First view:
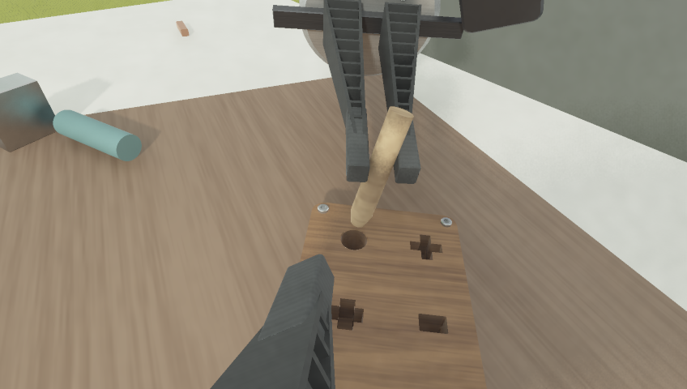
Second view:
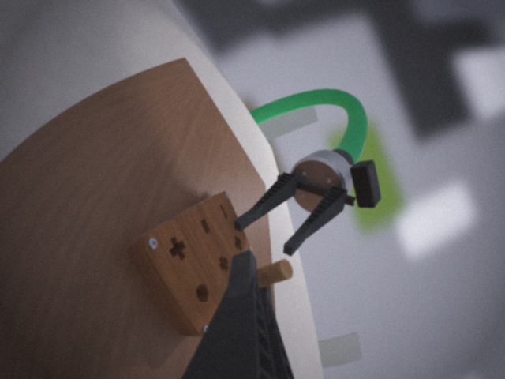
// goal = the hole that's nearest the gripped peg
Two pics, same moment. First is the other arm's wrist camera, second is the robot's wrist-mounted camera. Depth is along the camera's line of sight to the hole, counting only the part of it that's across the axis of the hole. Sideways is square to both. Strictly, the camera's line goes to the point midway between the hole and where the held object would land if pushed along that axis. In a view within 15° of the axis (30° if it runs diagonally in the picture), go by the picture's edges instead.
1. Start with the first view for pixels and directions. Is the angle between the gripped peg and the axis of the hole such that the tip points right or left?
Left
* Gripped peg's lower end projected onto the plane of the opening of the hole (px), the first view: [355, 238]
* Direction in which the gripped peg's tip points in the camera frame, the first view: [-0.31, 0.82, 0.48]
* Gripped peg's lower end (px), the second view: [215, 291]
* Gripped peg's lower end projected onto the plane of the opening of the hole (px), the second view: [202, 292]
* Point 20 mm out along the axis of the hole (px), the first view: [357, 208]
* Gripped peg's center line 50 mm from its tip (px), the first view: [398, 121]
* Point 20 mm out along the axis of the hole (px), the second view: [229, 289]
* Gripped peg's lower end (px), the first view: [357, 223]
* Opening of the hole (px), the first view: [354, 239]
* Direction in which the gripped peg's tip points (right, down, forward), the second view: [-0.72, 0.49, 0.50]
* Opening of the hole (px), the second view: [203, 293]
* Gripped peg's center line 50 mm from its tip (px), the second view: [280, 271]
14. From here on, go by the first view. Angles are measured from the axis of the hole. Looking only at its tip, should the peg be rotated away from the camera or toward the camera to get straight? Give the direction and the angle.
Away from the camera, 13°
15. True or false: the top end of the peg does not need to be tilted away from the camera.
True
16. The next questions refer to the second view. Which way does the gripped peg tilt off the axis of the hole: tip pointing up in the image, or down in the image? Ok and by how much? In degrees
Down, 4°
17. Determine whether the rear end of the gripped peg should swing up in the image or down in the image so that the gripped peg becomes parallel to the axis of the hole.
Down
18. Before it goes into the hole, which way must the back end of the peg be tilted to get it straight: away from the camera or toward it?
The back end must be tilted 17° away from the camera.
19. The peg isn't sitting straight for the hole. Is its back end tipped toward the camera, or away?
Toward
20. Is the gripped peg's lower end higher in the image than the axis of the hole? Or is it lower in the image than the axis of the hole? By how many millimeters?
Higher, 0.4 mm
